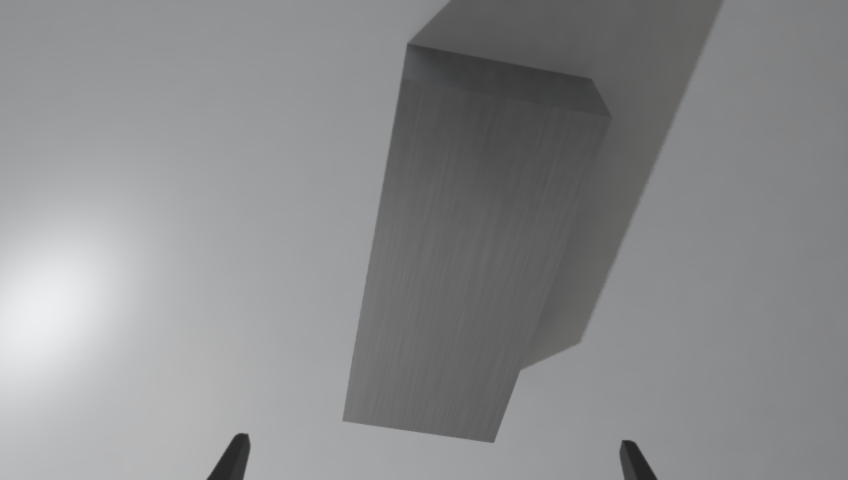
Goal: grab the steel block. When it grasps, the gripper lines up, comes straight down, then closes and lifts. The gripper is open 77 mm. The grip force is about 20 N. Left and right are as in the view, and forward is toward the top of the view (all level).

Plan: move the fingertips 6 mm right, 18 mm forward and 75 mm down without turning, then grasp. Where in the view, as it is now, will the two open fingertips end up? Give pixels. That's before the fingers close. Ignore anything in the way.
(323, 190) and (593, 193)

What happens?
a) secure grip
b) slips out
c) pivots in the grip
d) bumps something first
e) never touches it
c

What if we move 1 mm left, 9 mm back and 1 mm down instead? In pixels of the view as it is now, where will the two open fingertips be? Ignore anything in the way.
(250, 464) and (607, 470)
